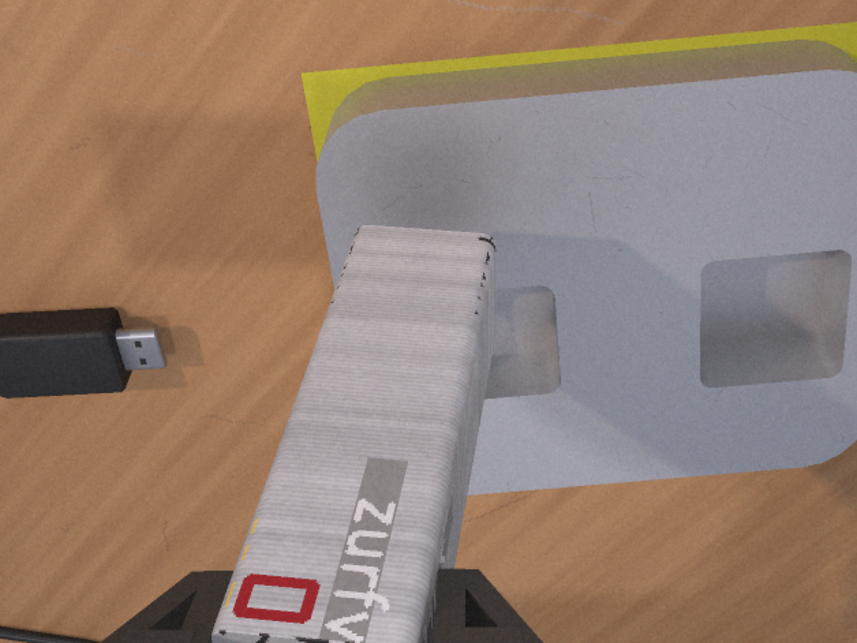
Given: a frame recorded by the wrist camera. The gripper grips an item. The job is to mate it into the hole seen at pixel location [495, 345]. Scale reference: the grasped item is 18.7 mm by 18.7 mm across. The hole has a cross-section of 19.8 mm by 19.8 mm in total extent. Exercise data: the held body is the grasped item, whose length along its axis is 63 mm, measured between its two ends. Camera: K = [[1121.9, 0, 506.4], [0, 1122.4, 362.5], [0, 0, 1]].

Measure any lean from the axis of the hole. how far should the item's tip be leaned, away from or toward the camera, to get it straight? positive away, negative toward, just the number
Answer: +10°

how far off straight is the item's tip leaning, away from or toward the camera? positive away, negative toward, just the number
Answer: -10°

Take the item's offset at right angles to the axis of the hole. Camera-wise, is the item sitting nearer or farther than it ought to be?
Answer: nearer

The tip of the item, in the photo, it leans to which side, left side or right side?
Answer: right

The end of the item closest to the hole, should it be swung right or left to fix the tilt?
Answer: It should be swung left.

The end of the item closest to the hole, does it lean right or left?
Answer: It leans right.

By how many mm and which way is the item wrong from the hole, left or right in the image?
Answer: 10 mm left

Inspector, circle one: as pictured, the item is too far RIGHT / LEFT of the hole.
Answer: Left

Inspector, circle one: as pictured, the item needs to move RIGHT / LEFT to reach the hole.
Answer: Right

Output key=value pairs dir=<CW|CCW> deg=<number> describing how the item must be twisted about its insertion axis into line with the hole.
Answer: dir=CCW deg=6

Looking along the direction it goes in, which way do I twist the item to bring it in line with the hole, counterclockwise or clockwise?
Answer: Twist it 6° counterclockwise.

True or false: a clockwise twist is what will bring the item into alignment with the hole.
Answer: False
